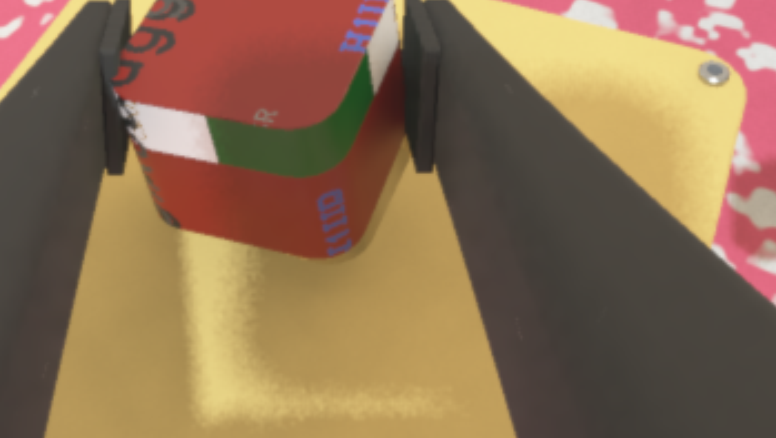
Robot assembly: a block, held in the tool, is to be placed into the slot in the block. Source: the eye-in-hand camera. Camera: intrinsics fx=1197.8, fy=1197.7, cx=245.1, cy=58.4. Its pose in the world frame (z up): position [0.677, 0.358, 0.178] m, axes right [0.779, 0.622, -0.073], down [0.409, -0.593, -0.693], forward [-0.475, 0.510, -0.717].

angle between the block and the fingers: 70.1 degrees
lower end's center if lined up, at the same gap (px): (291, 108)
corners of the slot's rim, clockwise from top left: (243, 62), (429, 115), (355, 277), (153, 208)
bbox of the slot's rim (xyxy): [153, 62, 429, 277]
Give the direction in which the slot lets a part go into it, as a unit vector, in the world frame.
[0.00, 0.00, -1.00]
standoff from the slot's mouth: 12 mm
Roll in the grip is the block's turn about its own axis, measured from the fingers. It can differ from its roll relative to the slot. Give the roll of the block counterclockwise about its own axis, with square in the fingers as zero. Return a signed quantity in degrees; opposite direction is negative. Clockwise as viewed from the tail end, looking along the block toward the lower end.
-22.9
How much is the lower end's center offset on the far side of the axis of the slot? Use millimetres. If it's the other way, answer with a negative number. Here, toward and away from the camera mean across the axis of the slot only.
-9
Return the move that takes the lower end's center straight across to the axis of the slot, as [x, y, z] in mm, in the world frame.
[-4.7, 8.1, 0.0]
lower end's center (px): (283, 159)
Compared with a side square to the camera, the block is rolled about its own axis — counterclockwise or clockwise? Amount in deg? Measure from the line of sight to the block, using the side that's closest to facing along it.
clockwise, 31.4 degrees
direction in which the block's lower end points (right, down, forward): [0.18, 0.72, 0.68]
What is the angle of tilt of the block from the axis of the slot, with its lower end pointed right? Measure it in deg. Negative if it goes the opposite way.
6.0
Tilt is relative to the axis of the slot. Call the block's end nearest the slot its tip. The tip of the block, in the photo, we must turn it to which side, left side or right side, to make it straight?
left
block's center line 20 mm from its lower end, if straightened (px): (275, 59)
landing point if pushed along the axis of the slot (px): (287, 210)
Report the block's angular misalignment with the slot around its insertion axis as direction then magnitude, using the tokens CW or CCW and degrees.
CCW 2.4
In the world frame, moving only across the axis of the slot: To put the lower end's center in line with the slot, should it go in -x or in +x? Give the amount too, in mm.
-x, 5 mm
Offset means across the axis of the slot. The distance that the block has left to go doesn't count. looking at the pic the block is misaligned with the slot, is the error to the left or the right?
to the left
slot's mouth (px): (294, 160)
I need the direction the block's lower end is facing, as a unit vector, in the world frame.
[0.11, 0.03, -0.99]
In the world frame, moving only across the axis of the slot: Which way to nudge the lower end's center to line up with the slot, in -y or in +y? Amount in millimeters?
+y, 8 mm
